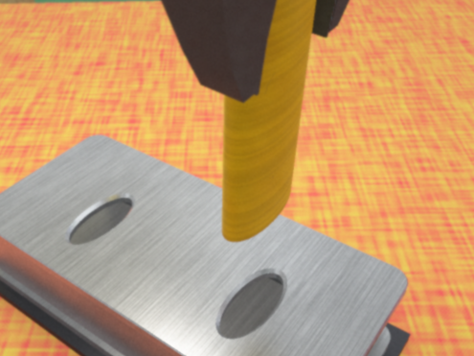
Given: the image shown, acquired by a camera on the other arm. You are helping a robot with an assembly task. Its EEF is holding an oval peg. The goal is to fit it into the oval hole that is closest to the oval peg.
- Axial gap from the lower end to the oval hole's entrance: 33.8 mm
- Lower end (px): [257, 206]

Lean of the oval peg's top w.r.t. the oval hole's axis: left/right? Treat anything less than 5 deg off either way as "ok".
ok

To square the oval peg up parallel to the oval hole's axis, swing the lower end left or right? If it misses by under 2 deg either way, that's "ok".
ok
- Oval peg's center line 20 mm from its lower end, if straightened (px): [261, 132]

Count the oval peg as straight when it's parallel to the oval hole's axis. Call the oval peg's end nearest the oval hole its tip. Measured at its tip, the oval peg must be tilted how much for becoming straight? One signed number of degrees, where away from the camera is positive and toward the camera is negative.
-3°

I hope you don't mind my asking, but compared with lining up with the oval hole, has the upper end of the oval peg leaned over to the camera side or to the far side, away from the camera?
Camera side
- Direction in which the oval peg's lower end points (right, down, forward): [0.02, 0.73, 0.68]
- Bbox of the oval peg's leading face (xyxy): [221, 175, 290, 242]

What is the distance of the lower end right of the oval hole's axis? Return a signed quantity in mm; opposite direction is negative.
-0.1

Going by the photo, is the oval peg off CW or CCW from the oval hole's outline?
It's off 3° CCW.

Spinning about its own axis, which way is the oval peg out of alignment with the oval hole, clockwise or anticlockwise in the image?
It's out anticlockwise.
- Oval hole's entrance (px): [252, 301]

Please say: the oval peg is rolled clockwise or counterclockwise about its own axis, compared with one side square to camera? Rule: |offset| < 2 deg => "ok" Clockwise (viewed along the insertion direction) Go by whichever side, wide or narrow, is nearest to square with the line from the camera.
Clockwise
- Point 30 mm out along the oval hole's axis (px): [257, 218]
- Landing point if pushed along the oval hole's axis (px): [252, 302]
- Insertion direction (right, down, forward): [0.03, 0.76, 0.65]
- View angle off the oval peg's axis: 46 deg
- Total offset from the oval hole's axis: 0.2 mm
